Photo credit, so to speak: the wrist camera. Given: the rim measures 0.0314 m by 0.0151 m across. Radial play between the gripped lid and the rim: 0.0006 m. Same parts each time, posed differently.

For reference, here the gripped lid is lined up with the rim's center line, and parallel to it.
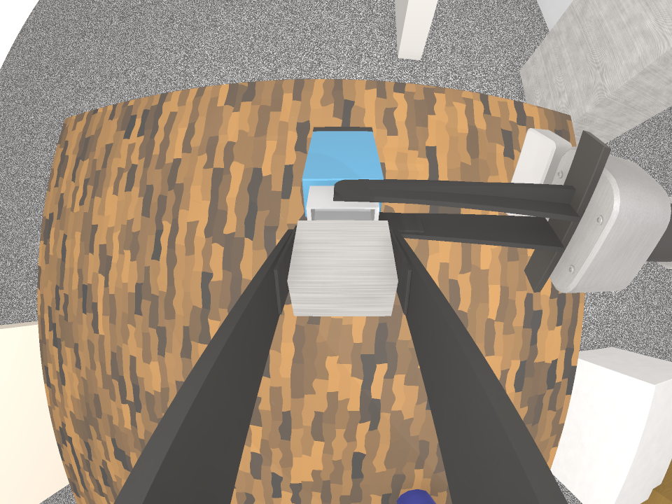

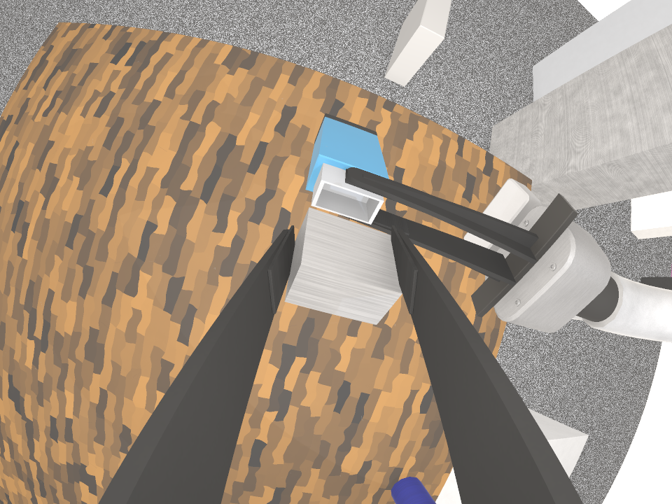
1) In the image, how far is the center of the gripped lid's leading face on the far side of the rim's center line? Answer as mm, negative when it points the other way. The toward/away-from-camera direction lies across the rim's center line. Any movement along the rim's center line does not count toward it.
1.1
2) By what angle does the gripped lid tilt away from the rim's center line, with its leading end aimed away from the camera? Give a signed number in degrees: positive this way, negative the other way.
1.5
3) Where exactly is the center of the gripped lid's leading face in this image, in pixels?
(342, 238)
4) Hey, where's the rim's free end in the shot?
(347, 203)
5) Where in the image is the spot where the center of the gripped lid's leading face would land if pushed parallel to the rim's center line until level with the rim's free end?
(342, 205)

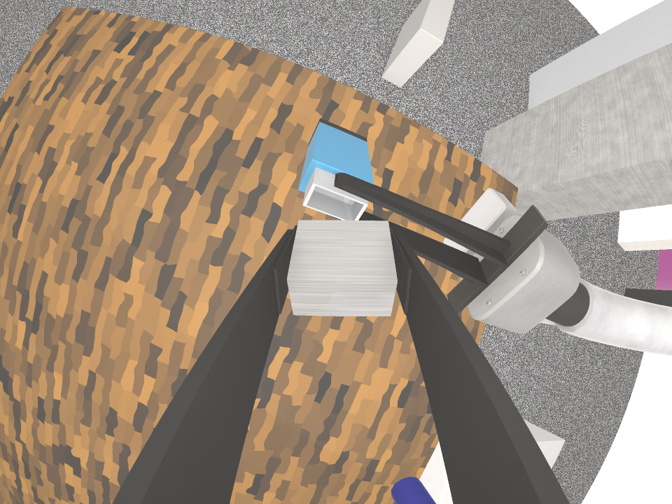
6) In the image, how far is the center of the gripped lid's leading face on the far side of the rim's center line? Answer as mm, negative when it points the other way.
-9.7
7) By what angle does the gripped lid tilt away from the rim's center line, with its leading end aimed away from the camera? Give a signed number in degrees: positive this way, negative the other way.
0.4
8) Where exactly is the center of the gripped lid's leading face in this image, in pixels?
(343, 238)
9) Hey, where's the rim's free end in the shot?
(335, 204)
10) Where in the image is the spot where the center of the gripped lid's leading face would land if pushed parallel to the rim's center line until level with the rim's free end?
(343, 189)

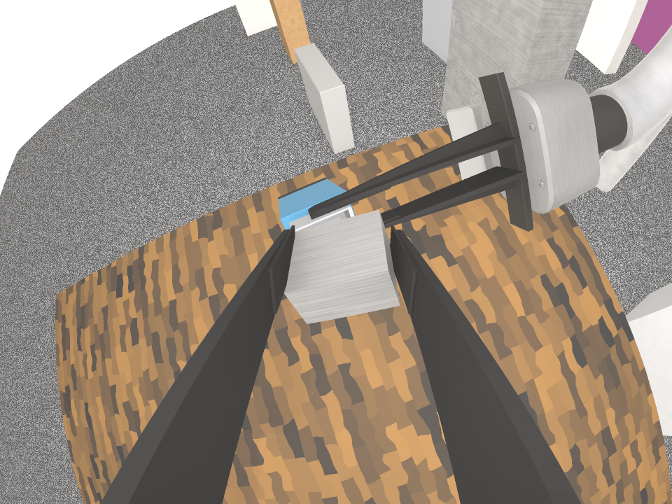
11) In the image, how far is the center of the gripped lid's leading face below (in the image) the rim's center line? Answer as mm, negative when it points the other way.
-4.0
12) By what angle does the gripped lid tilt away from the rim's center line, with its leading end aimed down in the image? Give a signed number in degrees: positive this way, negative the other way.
-23.1
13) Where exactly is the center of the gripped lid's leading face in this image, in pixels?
(343, 238)
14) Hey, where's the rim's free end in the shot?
(326, 232)
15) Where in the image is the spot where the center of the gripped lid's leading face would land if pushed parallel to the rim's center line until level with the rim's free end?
(332, 224)
